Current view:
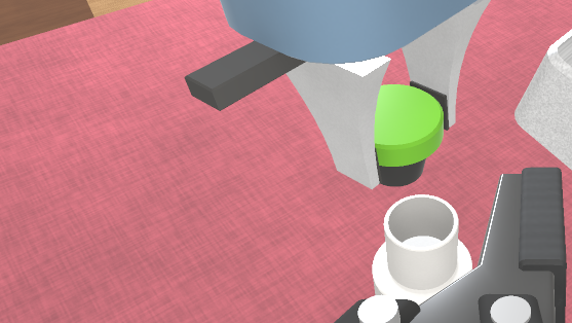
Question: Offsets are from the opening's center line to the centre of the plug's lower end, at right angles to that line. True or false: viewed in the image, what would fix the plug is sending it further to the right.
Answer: True
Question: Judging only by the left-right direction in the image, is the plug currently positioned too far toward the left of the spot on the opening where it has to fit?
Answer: Yes
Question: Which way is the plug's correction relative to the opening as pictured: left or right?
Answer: Right
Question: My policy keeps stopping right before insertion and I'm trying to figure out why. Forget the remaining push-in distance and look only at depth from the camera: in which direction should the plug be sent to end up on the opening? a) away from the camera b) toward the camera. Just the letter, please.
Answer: b
